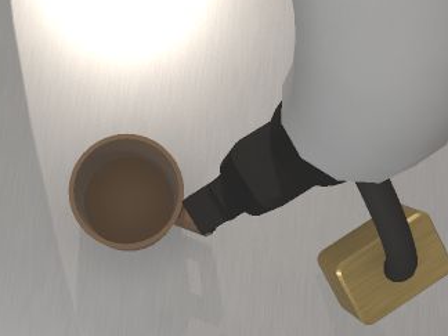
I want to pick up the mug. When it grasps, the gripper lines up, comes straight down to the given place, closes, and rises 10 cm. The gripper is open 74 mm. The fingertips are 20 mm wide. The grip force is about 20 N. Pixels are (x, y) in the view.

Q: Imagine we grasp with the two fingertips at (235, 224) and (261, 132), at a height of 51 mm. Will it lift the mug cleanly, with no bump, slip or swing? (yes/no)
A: no
